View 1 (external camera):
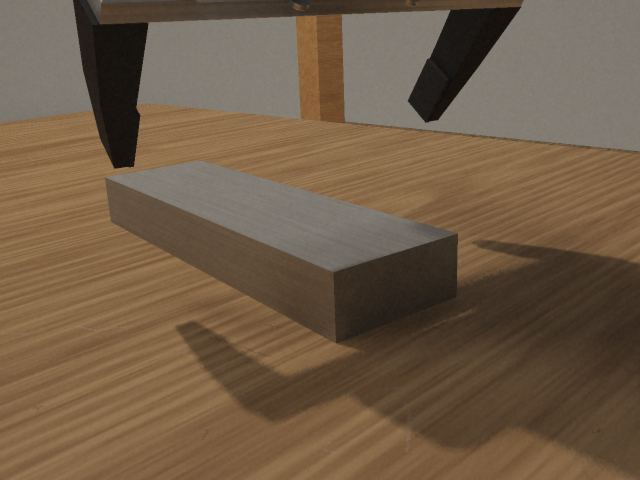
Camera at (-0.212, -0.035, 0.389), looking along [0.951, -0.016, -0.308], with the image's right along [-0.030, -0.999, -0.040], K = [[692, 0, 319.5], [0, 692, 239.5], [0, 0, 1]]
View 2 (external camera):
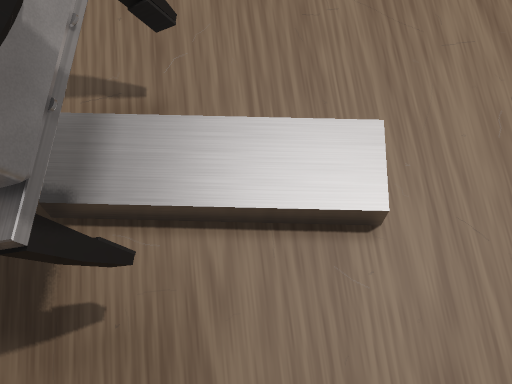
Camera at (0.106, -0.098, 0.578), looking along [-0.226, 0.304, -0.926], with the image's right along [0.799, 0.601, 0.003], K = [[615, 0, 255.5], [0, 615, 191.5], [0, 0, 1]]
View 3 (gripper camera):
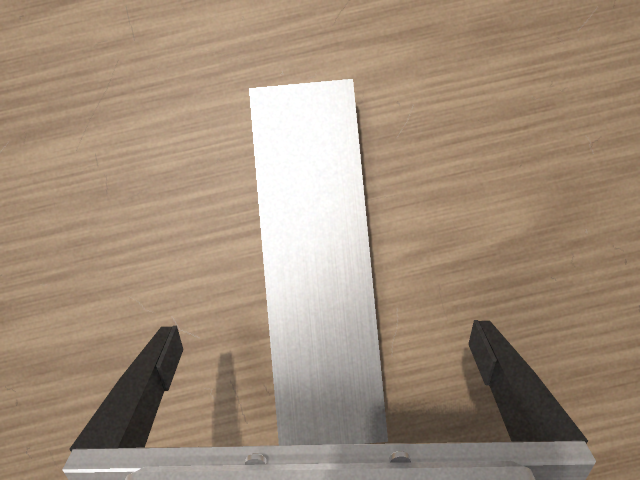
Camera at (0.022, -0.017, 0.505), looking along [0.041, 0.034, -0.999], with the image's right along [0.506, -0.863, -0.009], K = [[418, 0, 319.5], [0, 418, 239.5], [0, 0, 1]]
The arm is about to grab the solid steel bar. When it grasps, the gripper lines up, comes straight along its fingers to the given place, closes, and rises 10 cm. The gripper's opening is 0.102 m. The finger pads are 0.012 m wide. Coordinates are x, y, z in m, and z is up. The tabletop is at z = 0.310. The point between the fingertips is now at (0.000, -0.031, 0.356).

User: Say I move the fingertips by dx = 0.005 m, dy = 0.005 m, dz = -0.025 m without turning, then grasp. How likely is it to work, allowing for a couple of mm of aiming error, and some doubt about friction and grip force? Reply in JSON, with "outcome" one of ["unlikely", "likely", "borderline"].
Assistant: {"outcome": "borderline"}

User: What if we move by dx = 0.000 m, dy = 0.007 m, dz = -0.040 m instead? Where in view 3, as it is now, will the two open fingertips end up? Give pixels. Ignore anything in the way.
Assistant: (197, 312) and (424, 308)
